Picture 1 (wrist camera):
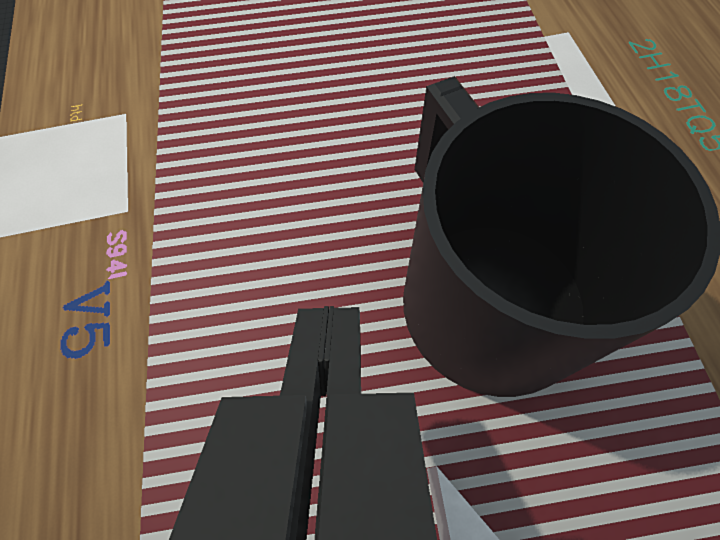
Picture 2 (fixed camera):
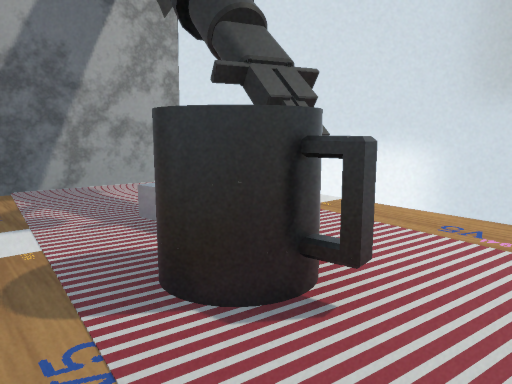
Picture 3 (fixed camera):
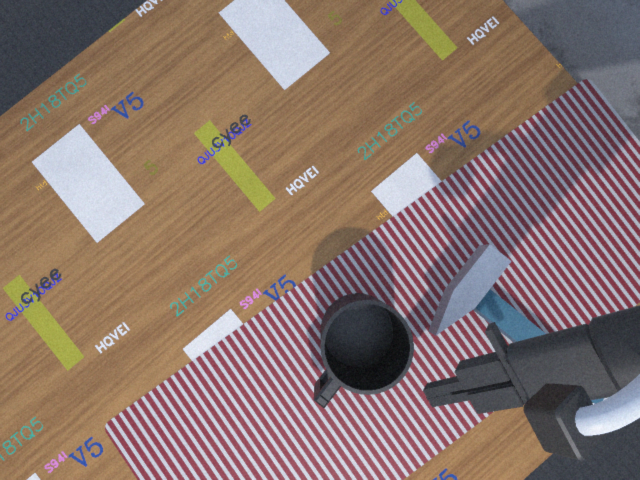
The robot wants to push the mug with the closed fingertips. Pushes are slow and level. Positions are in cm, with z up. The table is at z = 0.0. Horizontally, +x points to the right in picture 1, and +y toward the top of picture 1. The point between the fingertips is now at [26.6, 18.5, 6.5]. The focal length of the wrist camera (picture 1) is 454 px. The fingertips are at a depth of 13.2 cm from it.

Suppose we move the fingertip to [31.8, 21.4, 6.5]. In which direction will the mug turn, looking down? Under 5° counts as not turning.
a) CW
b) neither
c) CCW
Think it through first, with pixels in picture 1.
The push goes from [330, 322] to [497, 232].
In picture 1, it goes mostly right.
The center of mass is at [508, 258]. Projected to the push's height, it's at [534, 216].
The push's line passes through the center of mass.
Pushing right, through the center of mass, slides it with almost no turn.
Answer: b
